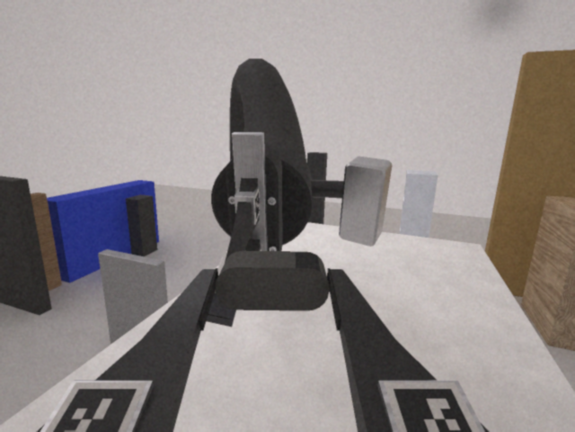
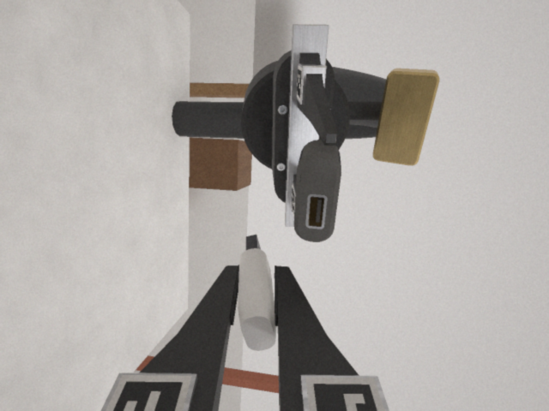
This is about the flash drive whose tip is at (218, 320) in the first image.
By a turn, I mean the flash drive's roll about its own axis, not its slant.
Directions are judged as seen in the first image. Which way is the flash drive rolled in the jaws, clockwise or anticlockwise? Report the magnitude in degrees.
13° clockwise
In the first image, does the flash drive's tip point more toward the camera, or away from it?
toward
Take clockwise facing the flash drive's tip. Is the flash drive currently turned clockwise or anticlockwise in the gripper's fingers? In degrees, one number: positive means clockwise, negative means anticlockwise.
13
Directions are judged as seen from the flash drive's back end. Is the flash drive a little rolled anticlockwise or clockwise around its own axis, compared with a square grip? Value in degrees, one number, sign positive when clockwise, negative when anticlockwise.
-13
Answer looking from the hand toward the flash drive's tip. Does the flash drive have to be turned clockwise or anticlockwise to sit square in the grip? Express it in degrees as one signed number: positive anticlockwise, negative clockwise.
-13
